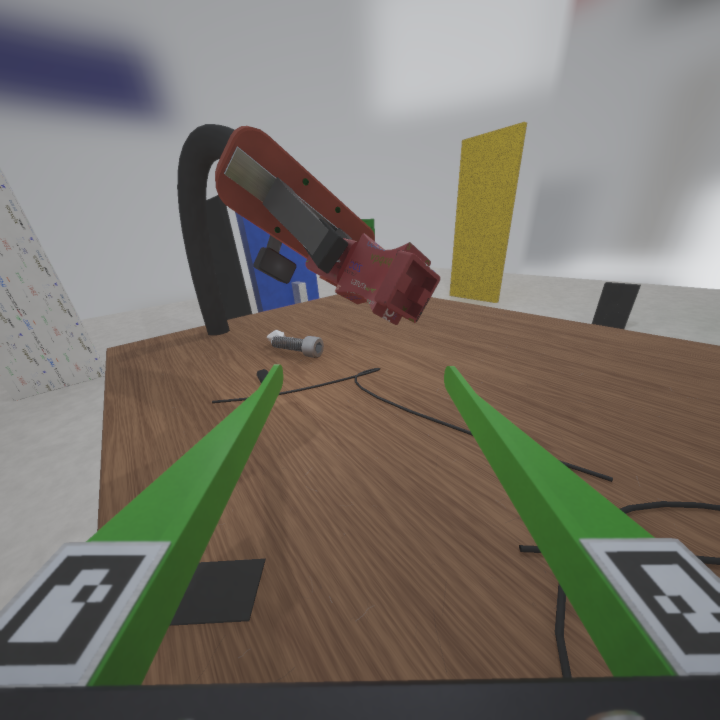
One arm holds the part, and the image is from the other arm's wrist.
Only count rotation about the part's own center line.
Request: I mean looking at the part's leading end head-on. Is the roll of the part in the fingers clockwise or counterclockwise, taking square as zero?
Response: Counterclockwise

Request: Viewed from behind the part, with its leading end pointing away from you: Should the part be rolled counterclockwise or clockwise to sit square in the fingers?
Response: Counterclockwise
